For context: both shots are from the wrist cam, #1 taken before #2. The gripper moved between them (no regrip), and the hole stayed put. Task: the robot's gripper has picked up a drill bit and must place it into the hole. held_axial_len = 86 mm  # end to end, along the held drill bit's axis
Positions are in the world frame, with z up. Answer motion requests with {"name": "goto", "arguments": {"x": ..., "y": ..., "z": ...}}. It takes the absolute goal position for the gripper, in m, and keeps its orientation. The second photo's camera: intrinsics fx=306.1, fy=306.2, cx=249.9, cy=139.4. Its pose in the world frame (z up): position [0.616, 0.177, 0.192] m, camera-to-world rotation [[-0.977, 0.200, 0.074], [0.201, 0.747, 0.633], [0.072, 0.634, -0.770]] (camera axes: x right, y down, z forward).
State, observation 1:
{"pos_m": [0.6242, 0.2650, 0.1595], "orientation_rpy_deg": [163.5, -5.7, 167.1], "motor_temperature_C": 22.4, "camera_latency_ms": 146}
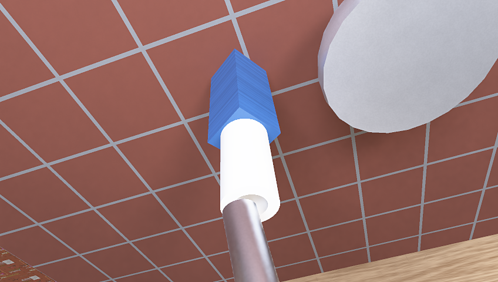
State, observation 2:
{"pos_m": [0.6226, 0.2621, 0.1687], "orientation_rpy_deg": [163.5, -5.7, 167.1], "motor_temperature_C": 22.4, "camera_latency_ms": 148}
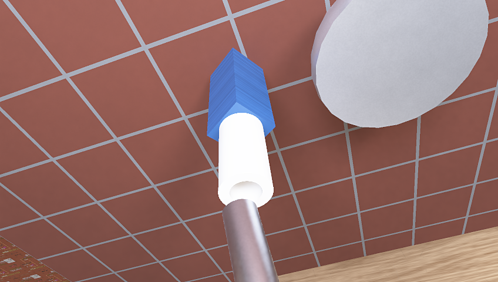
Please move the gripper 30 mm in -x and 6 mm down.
{"name": "goto", "arguments": {"x": 0.5926, "y": 0.2621, "z": 0.1627}}
